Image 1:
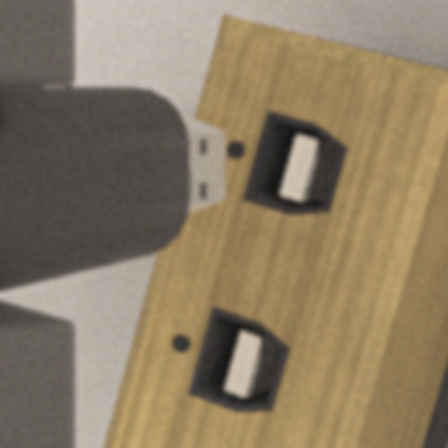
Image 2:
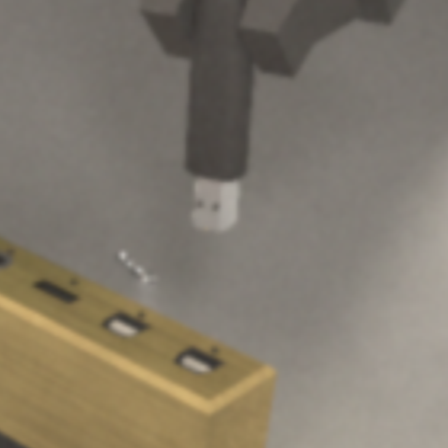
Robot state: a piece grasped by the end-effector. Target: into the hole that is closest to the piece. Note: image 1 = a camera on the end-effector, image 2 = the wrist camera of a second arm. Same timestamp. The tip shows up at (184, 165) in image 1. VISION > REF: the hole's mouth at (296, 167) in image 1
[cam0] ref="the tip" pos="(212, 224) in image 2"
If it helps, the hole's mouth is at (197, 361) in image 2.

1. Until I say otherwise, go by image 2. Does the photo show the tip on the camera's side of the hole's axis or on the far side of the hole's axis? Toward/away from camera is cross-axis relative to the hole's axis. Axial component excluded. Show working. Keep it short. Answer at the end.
Image 2: tip at (212, 224), hole at (197, 361)
Image 1: tip at (184, 165), hole at (296, 167)
Let g be the gap along the axis, d the offset away from image 2's camera, and s the offset to the right in image 2
s ≈ -0.7 mm
In image 2 it looks 28.9 mm out along the axis: 0.87 g + 0.5 d = 28.9
In image 1 it looks 9.1 mm out along the axis: 0.29 g + 0.9 d + 0.33 s = 9.1
Solving: g = 33.5 mm, d = -0.4 mm
Answer: Camera's side
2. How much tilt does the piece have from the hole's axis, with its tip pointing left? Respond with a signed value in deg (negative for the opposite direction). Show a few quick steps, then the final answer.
Tip at (212, 224)
30 mm back along its center line: (220, 90)
If it were straight, that would be at (230, 92)
The difference has a component of 9.3 px left
At about 4.86 px/mm, that's 9.3 / 4.86 = 1.9 mm
Its rear end leans asin(1.9 / 30) = 4° that way, so its tip points right
Answer: -4
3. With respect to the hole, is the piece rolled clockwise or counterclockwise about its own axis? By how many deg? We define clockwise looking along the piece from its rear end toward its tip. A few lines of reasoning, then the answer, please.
Across its tip, its midline runs from (195, 220) to (230, 227)
Matched to the hole, that would run from (197, 218) to (227, 229)
So it's rolled about 15° counterclockwise
Answer: Counterclockwise, 15 deg
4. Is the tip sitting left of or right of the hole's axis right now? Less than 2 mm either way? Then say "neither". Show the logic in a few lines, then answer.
Tip at (212, 224), hole at (197, 361)
Gap along the axis ≈ 33.7 mm
Pushed straight in, it lands at (194, 362)
Its miss has a component of 3.0 px left
Scale that way ≈ 4.53 px/mm
Offset = 3.0 / 4.53 = 0.7 mm
Answer: neither
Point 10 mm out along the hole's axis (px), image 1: (264, 165)
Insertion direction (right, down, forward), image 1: [0.52, 0.05, 0.85]
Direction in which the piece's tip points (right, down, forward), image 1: [0.51, -0.01, 0.86]
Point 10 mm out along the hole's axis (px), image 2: (202, 321)
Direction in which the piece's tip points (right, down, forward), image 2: [-0.05, 0.94, 0.33]
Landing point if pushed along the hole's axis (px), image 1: (304, 171)
